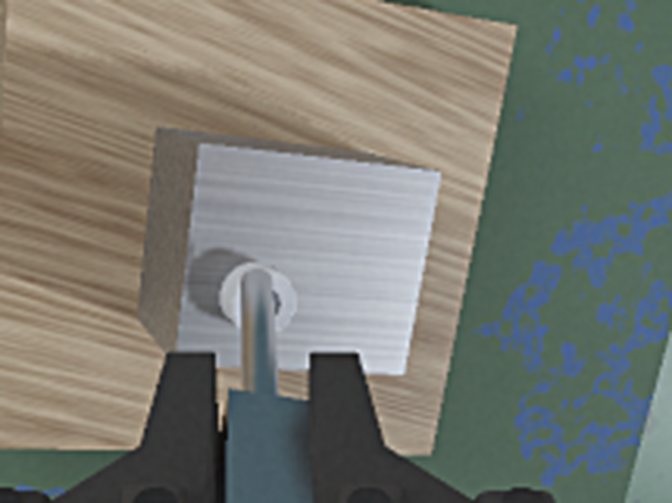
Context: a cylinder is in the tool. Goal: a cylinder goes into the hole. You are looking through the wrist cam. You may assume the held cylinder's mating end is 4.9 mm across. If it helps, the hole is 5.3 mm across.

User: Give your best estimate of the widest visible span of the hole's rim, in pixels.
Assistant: 34

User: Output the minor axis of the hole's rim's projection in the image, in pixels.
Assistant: 31

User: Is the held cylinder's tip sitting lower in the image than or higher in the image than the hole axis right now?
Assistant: Higher

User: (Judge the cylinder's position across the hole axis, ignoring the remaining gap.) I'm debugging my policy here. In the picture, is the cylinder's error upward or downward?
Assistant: Upward

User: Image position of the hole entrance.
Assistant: (264, 304)

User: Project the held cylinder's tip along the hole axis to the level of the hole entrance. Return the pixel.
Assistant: (251, 278)

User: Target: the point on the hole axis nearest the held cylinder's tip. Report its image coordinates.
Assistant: (270, 309)

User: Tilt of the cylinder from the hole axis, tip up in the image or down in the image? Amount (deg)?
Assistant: 15 degrees up

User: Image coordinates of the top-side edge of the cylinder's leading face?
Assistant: (257, 268)

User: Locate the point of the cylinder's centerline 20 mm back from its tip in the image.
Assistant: (258, 354)

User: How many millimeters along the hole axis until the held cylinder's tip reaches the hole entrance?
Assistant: 2.9 mm

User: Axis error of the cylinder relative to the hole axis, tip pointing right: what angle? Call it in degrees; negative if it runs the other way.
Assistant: 17

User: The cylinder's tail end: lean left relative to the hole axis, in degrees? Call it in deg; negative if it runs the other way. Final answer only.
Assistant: 17

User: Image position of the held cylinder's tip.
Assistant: (257, 282)

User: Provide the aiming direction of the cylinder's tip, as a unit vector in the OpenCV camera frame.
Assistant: [-0.02, -0.59, 0.81]

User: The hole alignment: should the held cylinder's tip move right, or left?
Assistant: Right

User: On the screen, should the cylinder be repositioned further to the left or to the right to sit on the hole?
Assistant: It should be repositioned further to the right.

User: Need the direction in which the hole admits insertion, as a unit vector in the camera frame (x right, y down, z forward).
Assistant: [-0.31, -0.34, 0.89]
